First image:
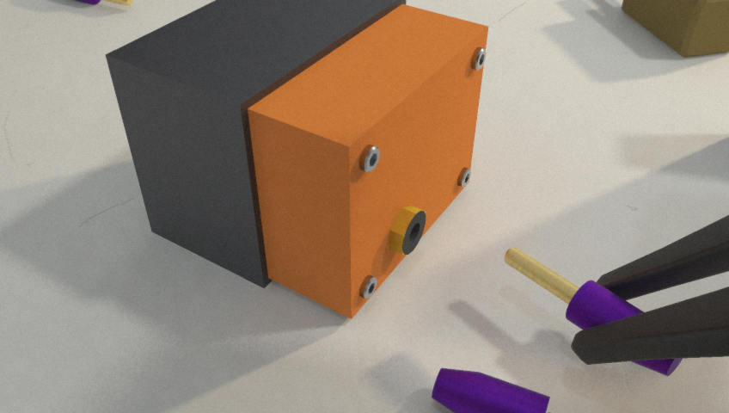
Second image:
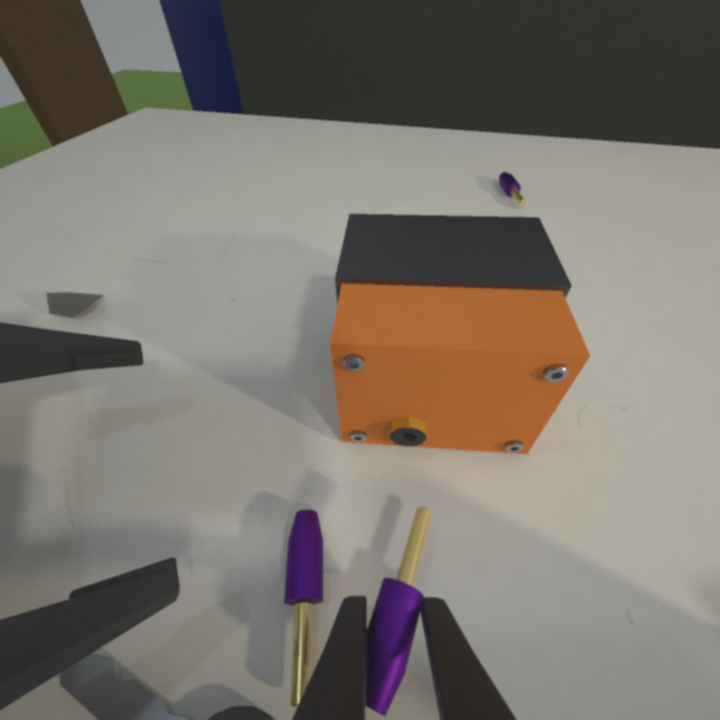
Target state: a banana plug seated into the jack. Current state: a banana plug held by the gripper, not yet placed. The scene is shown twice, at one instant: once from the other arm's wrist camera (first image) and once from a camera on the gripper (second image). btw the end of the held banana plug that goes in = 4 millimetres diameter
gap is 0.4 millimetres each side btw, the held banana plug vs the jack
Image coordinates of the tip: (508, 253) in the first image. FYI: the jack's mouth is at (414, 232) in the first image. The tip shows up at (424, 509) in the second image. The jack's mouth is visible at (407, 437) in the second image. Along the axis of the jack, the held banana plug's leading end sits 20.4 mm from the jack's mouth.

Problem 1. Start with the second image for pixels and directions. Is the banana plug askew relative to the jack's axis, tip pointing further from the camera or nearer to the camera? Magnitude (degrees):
Further, 3°

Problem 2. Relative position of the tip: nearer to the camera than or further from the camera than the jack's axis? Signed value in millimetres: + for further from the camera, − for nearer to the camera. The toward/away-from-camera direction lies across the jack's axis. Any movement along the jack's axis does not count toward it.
-0.5
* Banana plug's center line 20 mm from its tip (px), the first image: (588, 305)
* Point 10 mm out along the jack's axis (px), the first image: (455, 249)
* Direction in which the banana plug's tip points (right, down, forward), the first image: [-0.66, -0.46, 0.60]
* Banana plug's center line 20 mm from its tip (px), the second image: (400, 597)
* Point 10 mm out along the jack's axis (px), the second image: (407, 470)
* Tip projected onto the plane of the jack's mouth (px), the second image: (422, 436)
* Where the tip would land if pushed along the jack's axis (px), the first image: (423, 219)
